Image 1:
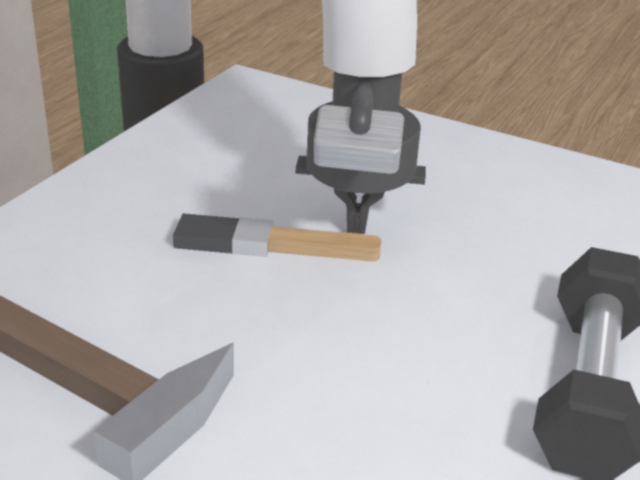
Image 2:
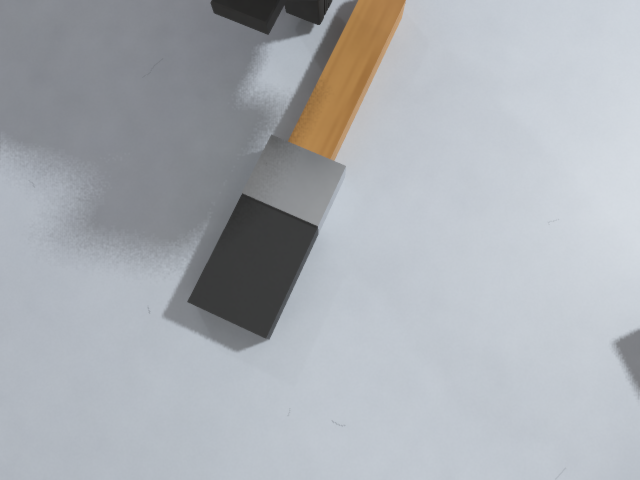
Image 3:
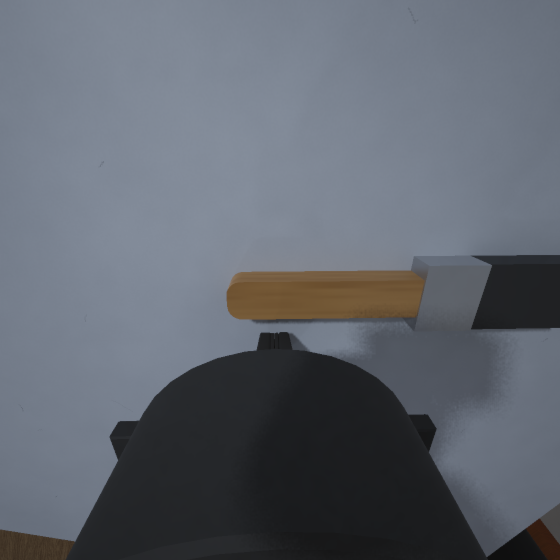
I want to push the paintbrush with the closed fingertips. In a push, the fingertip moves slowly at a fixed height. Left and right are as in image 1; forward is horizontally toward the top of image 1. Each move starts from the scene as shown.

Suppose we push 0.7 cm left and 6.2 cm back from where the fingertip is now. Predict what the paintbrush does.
It slides, and turns clockwise by about 30° (seen from above).

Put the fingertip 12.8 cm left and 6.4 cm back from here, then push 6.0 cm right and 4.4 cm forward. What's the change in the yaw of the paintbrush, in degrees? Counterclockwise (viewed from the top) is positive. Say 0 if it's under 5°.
-8

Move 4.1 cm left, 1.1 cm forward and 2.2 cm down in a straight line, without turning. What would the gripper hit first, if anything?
The table

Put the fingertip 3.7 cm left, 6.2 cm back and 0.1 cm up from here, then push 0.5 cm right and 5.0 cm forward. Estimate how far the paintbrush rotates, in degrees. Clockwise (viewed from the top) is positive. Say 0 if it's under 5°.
-23

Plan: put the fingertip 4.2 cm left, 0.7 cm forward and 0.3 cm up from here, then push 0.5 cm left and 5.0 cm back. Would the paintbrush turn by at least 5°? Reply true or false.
true

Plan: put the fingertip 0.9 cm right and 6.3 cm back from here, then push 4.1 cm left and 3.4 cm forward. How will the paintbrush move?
It slides, and turns counterclockwise by about 10° (seen from above).

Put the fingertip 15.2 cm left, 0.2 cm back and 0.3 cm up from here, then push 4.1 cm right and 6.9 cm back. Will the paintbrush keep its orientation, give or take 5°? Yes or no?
No

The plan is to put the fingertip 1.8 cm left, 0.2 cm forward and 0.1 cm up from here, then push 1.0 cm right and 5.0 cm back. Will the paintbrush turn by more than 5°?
Yes

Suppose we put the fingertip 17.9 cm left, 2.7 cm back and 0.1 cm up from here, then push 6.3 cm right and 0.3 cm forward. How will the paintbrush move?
It slides along with almost no turn.

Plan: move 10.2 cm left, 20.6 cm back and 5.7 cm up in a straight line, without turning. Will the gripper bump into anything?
Yes

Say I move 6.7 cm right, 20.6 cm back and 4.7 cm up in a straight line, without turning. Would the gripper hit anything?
Yes

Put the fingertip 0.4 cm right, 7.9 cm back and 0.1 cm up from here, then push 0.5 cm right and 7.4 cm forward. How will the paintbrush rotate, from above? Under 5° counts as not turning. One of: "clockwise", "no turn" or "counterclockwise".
counterclockwise

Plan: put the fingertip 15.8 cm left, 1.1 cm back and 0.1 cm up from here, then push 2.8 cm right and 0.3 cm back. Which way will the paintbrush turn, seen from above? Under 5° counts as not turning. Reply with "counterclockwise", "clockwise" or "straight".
straight
